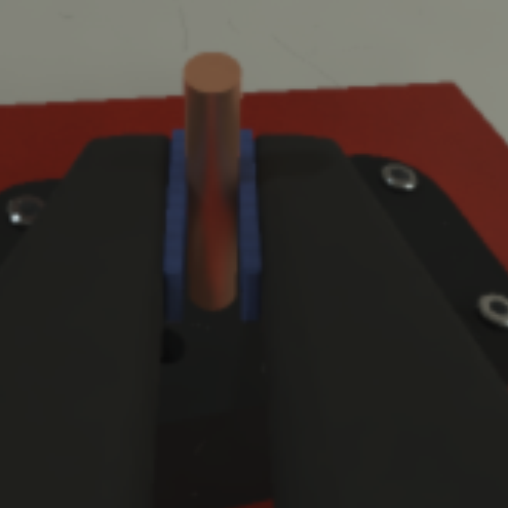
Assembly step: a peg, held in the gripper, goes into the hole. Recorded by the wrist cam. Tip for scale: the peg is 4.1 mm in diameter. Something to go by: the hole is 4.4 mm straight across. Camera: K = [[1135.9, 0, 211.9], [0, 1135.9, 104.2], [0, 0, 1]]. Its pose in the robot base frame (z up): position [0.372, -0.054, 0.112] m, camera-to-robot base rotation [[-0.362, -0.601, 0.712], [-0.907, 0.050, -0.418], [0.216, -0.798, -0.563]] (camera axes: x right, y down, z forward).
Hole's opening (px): [162, 345]
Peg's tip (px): [212, 290]
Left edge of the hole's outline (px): [139, 338]
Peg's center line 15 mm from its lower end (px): [212, 180]
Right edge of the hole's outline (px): [185, 352]
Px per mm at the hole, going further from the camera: 8.2
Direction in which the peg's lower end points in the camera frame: [0.00, 0.69, 0.73]
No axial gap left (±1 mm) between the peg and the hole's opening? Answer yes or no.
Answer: No
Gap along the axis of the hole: 8 mm
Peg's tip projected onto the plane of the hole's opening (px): [194, 349]
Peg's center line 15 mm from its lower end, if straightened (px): [253, 157]
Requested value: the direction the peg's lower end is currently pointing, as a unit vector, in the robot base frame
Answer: [0.11, -0.27, -0.96]
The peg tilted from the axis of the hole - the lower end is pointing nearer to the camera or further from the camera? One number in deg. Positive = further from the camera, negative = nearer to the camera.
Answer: 14
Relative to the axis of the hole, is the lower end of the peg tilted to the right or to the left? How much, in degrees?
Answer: 10° right
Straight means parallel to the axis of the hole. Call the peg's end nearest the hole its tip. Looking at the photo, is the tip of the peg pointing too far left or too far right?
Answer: It's pointing too far right.
